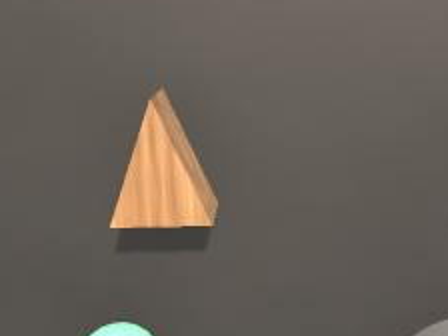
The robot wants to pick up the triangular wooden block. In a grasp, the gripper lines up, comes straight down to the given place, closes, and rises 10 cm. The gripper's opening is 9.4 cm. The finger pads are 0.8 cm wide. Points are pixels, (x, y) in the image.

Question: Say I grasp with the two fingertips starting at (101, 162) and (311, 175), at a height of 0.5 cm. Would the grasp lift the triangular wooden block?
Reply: Yes
